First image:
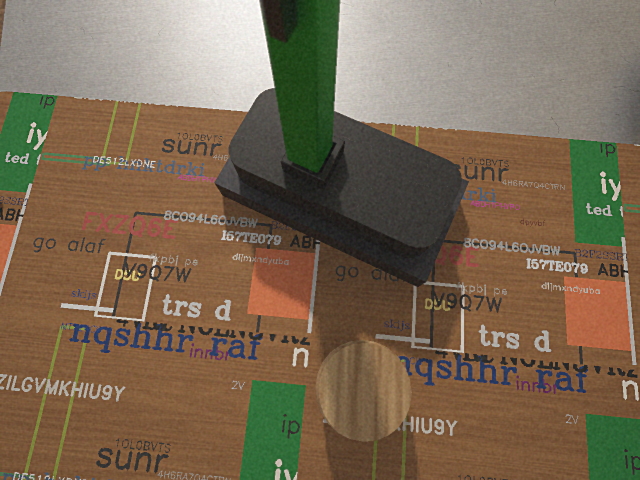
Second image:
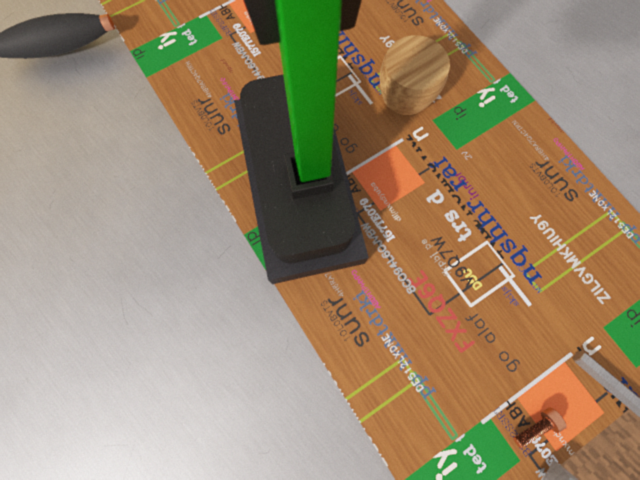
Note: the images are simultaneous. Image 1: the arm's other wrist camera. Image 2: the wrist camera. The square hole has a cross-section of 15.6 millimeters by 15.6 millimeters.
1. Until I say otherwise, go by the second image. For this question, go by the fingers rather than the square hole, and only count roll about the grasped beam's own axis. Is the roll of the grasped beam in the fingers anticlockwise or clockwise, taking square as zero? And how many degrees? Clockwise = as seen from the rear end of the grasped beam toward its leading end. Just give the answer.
0°

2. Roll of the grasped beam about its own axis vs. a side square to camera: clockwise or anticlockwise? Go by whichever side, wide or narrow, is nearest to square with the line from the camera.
Anticlockwise
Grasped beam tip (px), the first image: [309, 151]
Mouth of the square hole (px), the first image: [313, 150]
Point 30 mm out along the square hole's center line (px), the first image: [311, 113]
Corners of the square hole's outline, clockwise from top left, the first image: [304, 129], [336, 143], [321, 173], [288, 158]
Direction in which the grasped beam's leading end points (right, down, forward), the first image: [0.00, 0.25, 0.97]
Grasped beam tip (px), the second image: [312, 165]
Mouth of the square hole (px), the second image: [308, 168]
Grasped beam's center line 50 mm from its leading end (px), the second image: [309, 102]
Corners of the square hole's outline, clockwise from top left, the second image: [290, 157], [320, 151], [327, 179], [296, 185]
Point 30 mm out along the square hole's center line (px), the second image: [306, 136]
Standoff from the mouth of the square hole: 3 mm
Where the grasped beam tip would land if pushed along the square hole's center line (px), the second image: [313, 168]
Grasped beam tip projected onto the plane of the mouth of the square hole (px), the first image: [309, 154]
